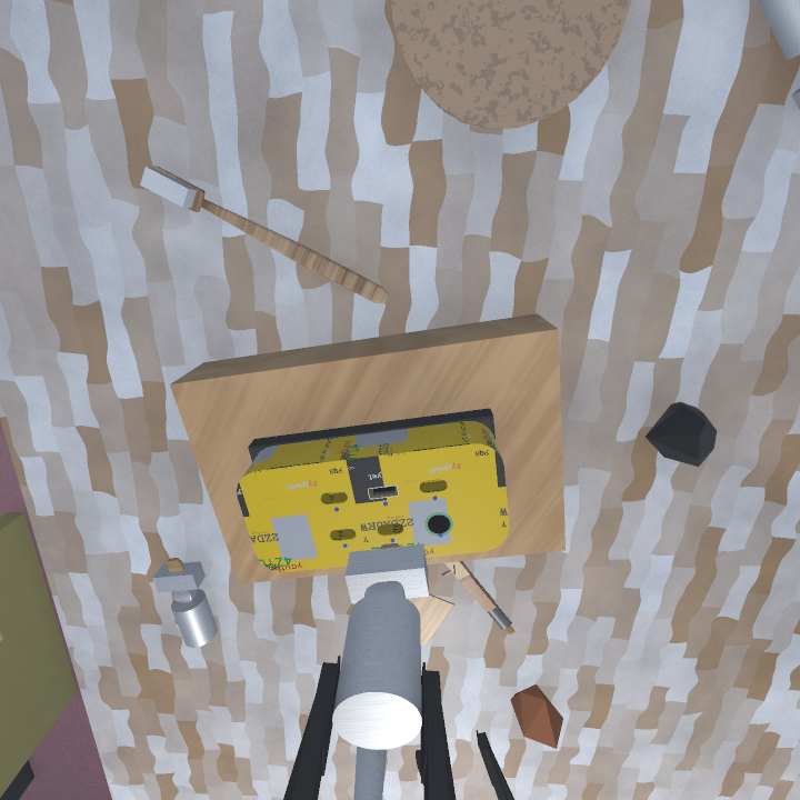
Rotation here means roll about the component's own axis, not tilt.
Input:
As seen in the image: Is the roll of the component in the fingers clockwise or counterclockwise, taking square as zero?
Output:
Counterclockwise
